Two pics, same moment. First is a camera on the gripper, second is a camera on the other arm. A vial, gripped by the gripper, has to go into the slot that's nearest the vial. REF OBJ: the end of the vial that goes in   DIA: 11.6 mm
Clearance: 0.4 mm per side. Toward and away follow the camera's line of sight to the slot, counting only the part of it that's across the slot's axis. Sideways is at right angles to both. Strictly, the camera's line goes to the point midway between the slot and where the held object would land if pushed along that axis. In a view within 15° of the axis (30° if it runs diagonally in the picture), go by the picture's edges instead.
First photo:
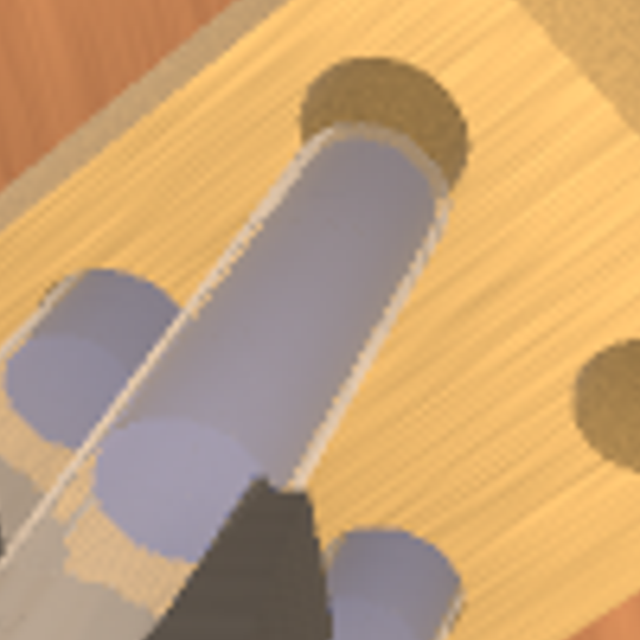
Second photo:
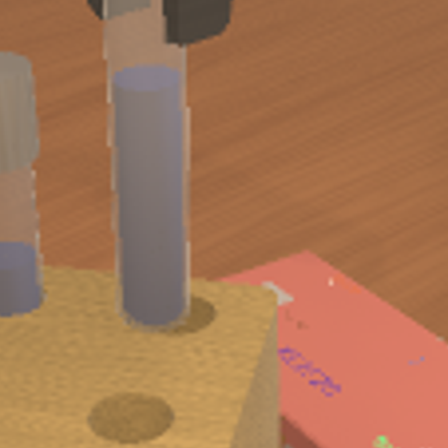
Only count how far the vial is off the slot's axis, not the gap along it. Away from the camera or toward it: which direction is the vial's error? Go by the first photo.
Away from the camera.
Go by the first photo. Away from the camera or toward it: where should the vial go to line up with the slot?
Toward it
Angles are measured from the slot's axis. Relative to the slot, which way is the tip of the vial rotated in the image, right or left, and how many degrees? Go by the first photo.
Left, 2 degrees
